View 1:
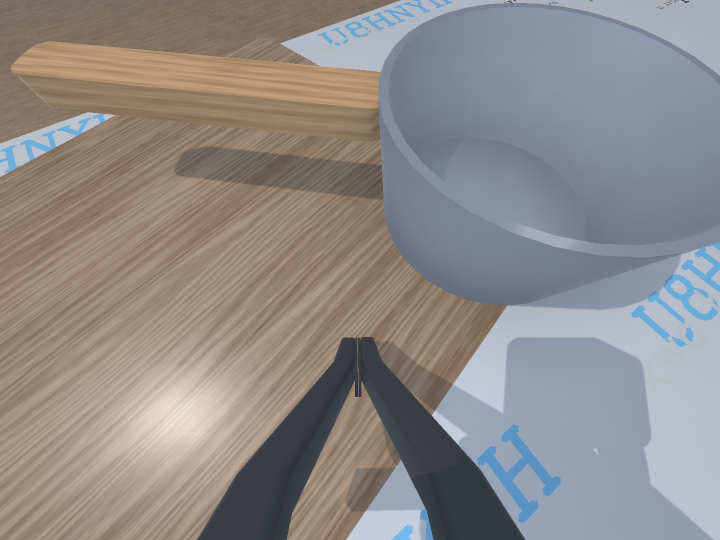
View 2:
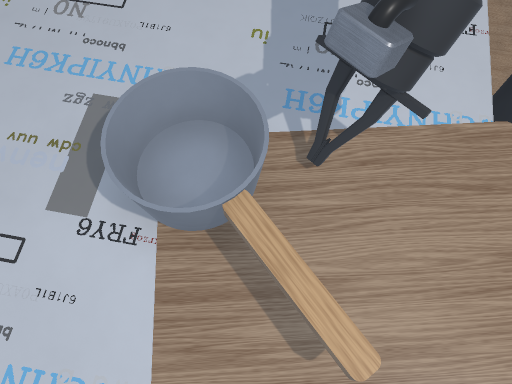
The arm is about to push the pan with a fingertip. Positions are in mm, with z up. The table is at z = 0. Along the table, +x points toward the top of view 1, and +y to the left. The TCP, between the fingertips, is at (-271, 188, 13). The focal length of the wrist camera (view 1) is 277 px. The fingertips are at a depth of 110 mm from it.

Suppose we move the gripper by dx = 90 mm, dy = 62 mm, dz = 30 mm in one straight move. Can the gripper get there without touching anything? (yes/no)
no

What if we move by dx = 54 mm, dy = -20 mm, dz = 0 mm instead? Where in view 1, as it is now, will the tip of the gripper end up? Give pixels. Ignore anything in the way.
(400, 232)

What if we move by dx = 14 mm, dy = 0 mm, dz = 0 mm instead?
(357, 314)

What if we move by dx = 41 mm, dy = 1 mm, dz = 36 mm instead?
(356, 208)

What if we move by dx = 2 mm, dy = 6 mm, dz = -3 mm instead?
(342, 342)
